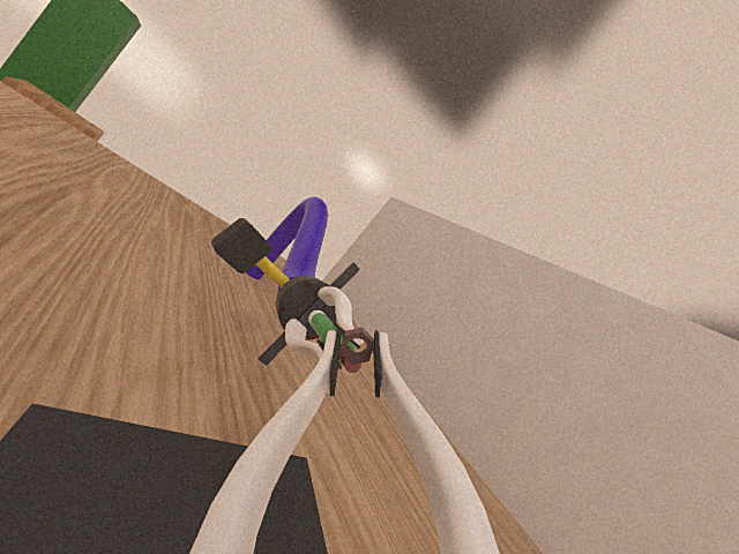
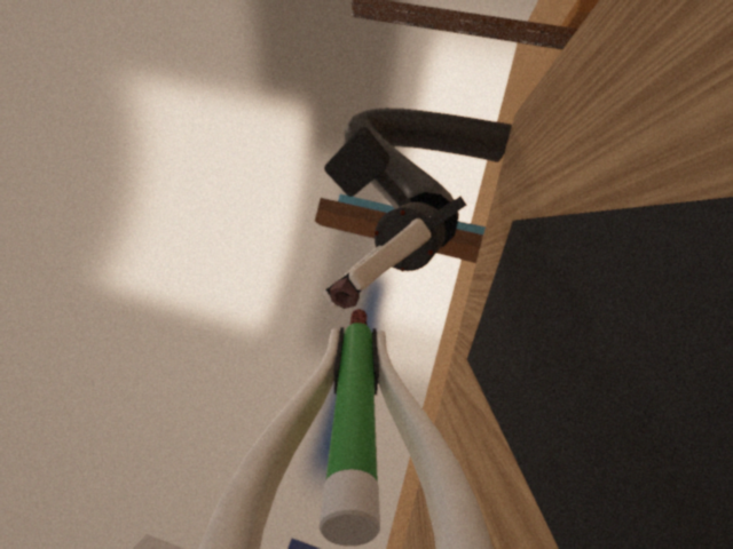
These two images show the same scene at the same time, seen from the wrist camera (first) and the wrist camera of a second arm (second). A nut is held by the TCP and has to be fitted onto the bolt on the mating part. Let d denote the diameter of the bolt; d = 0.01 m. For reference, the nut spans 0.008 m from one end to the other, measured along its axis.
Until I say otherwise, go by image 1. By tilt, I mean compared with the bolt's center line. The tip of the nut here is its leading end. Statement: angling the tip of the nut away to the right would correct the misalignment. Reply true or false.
false

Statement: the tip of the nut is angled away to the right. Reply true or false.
true

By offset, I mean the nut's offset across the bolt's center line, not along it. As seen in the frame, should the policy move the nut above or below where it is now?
Below

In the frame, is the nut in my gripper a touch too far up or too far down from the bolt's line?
up
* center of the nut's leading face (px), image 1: (357, 342)
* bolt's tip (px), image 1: (354, 364)
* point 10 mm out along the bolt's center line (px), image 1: (360, 372)
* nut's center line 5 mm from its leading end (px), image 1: (357, 346)
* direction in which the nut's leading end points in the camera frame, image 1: [-0.03, -0.10, 0.99]
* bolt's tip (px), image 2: (359, 315)
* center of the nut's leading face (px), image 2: (343, 298)
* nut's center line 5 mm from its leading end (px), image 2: (345, 293)
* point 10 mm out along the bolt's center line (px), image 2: (359, 307)
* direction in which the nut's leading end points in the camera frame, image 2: [-0.26, 0.58, -0.77]
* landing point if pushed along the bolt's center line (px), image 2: (342, 300)
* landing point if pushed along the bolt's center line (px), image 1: (355, 340)
